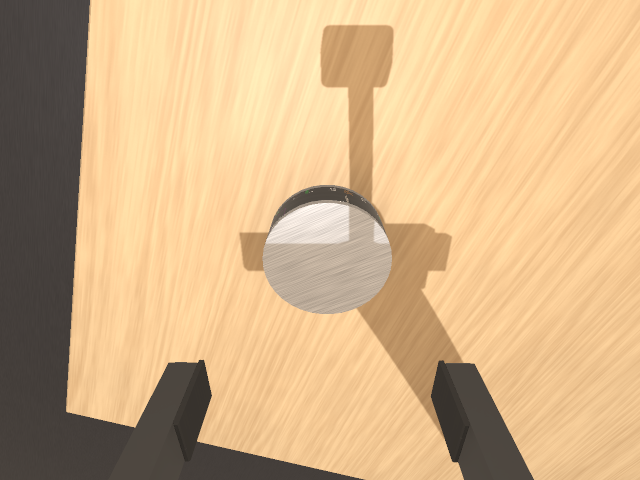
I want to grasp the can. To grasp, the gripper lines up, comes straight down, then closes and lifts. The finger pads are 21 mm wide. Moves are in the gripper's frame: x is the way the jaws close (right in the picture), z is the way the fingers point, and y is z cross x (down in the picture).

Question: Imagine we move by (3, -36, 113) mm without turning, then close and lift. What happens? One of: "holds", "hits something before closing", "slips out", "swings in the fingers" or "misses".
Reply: slips out

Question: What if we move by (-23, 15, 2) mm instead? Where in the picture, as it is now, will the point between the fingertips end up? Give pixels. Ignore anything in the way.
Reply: (268, 397)

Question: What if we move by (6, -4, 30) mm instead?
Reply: (333, 321)

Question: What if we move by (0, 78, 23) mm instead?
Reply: (321, 441)

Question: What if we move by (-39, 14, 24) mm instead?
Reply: (242, 358)

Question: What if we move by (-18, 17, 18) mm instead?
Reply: (284, 370)

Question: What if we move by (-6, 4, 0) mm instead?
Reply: (307, 385)

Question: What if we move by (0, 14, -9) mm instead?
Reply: (321, 421)
